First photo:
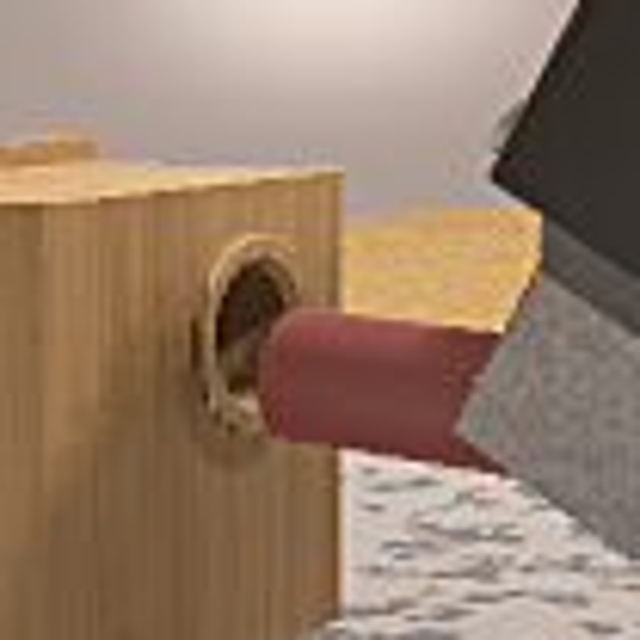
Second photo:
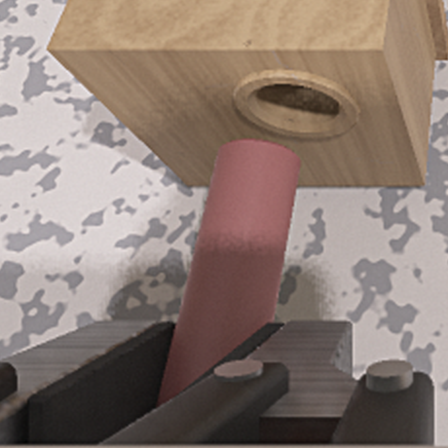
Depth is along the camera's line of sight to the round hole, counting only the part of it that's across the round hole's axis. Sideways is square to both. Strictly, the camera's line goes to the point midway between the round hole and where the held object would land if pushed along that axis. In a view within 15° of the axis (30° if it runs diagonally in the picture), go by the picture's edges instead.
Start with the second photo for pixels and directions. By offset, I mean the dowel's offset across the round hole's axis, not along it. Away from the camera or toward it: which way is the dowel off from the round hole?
away

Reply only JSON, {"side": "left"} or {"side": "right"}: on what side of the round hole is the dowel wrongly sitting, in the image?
{"side": "left"}
